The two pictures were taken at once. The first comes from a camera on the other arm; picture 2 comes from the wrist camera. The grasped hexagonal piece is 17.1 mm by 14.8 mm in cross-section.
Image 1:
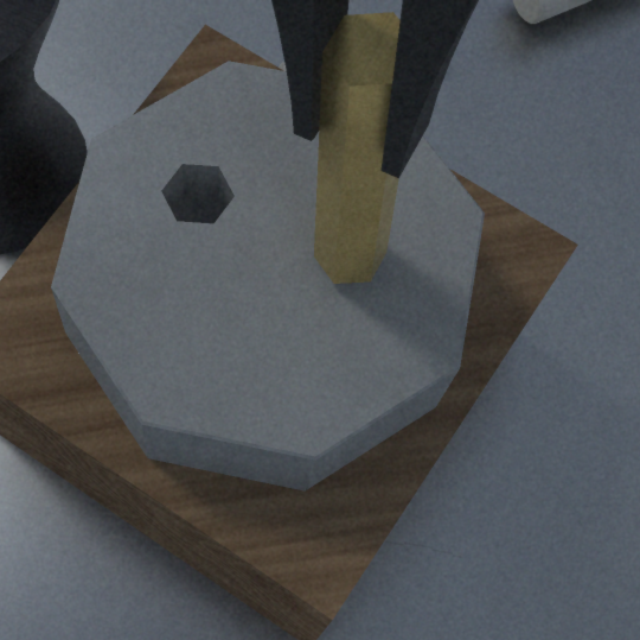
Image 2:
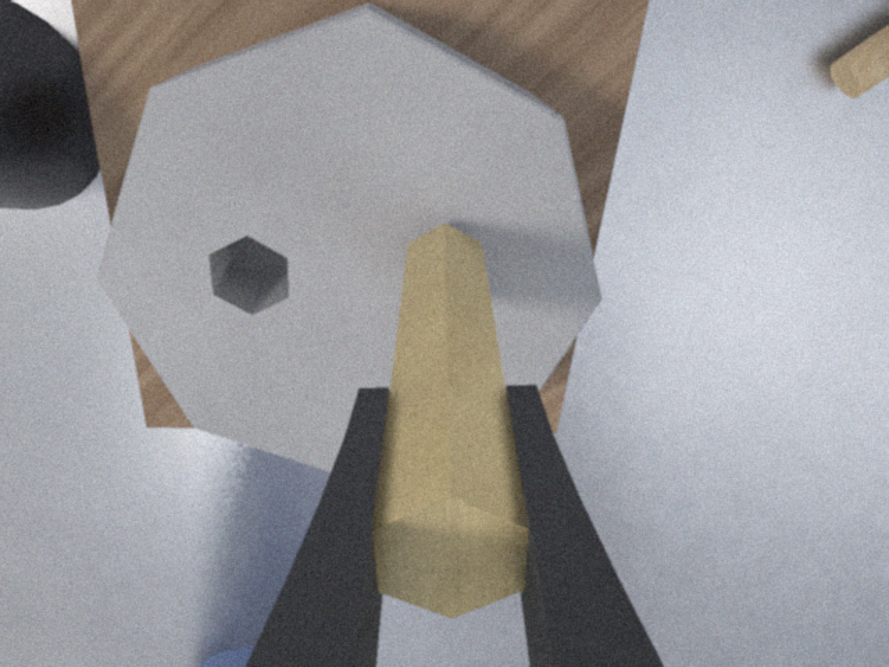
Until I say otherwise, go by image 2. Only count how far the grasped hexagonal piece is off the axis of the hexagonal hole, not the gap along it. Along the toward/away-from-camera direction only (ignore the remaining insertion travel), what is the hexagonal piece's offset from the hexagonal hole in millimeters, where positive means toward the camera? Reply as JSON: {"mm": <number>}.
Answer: {"mm": 9.7}
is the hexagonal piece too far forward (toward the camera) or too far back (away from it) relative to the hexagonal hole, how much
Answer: too far forward, 9.7 mm
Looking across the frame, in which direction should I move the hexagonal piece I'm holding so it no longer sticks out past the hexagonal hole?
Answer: To the left.
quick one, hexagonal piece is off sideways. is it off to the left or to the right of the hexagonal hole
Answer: to the right
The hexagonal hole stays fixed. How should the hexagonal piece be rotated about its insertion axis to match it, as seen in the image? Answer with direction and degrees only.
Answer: clockwise 6 degrees
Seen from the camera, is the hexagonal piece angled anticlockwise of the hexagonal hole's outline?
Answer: Yes
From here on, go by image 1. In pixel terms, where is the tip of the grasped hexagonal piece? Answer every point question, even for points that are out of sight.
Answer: [350, 254]
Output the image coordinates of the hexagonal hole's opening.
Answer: [197, 193]
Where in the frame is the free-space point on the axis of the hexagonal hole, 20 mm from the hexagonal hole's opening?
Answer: [197, 151]
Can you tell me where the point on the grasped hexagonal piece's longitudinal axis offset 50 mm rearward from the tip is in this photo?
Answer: [362, 134]
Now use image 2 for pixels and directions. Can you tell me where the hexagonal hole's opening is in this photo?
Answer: [249, 276]
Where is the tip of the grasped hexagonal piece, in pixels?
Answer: [445, 262]
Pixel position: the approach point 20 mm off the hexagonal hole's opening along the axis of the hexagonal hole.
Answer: [229, 322]
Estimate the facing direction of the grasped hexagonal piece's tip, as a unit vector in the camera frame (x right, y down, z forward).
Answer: [0.00, -0.48, 0.88]
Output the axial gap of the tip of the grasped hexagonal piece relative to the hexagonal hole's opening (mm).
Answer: 2.7 mm
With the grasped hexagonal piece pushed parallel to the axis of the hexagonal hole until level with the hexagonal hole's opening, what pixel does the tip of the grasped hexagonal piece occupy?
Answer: [444, 257]
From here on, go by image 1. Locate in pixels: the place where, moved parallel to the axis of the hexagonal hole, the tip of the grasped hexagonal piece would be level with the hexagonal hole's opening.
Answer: [348, 259]
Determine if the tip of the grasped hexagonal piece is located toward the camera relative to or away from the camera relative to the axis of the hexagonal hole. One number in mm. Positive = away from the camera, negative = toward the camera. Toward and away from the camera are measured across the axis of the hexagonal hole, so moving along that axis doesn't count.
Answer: -12.8
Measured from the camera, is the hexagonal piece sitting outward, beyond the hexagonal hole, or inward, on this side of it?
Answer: Inward
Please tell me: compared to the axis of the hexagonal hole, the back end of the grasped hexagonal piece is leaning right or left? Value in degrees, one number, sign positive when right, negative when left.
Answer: -4
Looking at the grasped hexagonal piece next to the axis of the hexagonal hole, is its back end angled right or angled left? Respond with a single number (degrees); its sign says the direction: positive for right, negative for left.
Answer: -4
